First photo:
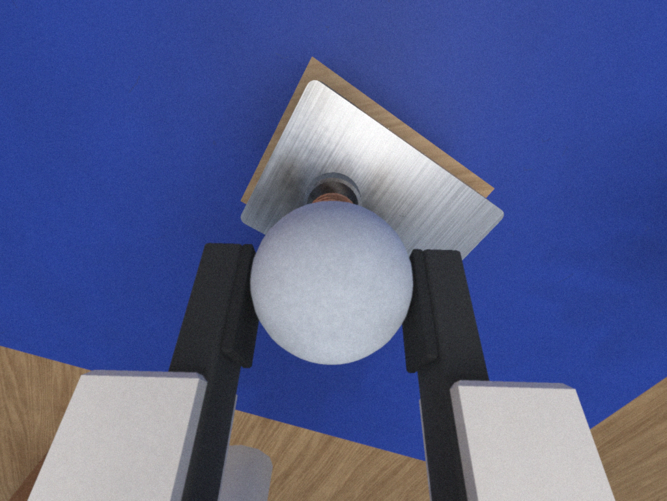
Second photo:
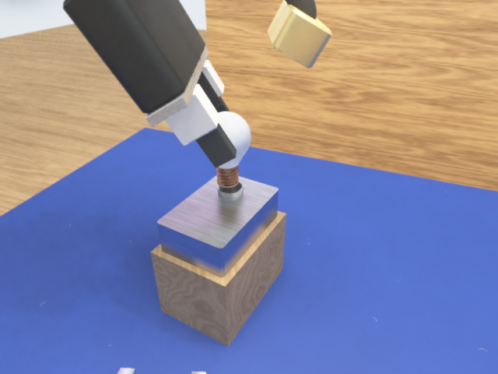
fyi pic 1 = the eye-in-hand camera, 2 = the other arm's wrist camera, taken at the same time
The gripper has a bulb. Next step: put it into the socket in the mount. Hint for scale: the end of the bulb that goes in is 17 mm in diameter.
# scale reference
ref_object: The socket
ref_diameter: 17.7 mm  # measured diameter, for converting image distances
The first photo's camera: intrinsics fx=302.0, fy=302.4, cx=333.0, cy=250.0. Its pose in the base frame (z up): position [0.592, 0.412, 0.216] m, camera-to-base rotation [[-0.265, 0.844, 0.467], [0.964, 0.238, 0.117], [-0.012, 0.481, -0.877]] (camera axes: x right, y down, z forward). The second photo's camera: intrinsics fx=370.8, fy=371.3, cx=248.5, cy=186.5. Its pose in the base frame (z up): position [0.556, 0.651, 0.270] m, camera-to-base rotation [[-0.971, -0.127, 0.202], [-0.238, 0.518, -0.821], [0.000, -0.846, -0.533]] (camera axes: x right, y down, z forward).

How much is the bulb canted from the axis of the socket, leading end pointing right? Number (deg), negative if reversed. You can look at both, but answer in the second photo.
0
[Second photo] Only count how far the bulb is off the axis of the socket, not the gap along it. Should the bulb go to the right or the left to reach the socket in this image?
The right
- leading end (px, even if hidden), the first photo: (332, 215)
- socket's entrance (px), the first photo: (332, 206)
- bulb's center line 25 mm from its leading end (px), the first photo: (332, 252)
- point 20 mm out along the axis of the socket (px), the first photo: (331, 231)
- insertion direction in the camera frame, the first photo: [0.01, -0.48, 0.88]
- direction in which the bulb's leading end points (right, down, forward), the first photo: [0.00, -0.48, 0.88]
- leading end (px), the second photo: (227, 182)
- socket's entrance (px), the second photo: (230, 186)
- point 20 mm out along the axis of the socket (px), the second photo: (229, 163)
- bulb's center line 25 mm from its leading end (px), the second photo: (226, 153)
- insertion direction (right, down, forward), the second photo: [0.00, 0.85, 0.53]
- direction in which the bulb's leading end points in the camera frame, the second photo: [0.00, 0.84, 0.54]
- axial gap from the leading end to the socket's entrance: 0.35 cm
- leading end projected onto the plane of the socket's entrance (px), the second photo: (228, 186)
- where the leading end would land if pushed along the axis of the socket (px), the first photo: (332, 212)
